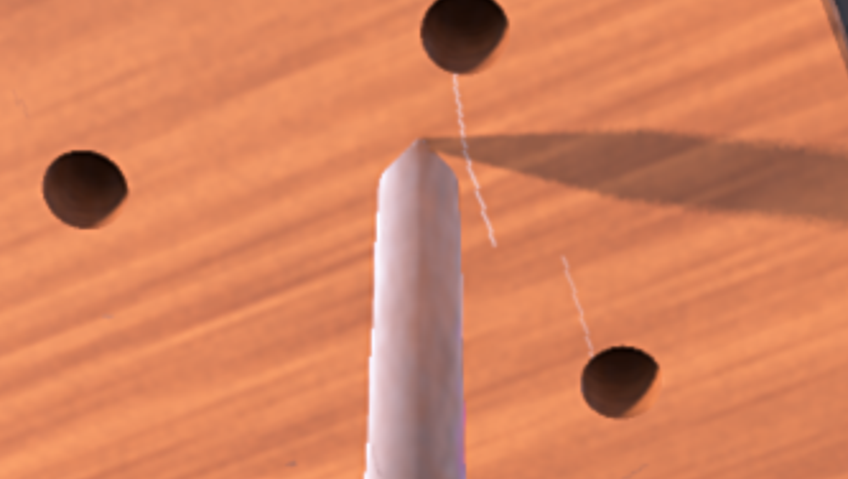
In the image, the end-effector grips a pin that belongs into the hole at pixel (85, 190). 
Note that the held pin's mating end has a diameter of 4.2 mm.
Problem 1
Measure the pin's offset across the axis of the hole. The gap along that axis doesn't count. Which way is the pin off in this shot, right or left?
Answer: It's off to the right.
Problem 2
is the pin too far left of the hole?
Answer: no
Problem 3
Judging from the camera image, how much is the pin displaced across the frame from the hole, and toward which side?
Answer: 17.1 mm toward the right
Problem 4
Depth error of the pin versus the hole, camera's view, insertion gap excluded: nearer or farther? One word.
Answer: nearer
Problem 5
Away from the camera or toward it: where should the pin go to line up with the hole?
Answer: Away from it
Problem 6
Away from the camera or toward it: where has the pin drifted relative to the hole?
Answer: Toward it
